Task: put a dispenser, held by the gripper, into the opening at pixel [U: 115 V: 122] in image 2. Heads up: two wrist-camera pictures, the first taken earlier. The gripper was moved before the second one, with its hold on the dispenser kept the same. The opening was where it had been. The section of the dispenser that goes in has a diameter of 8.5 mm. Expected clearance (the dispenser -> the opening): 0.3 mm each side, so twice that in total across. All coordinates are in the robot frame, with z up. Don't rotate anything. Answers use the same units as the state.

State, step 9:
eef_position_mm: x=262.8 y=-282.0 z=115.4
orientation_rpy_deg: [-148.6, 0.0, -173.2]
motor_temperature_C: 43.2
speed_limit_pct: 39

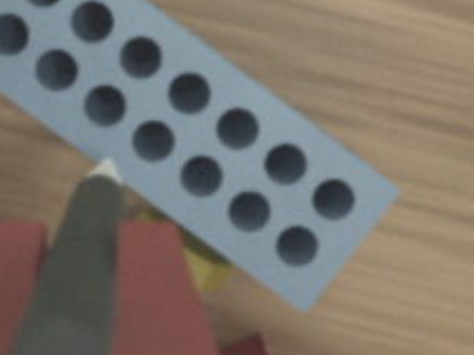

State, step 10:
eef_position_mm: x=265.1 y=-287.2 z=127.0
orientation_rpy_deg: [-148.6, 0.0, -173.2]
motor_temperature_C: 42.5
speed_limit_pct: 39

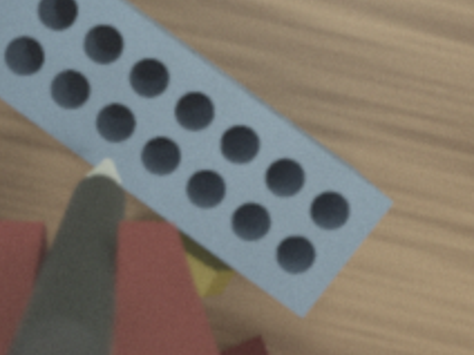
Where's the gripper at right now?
x=265.1 y=-287.2 z=127.0
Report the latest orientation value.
[-148.6, 0.0, -173.2]
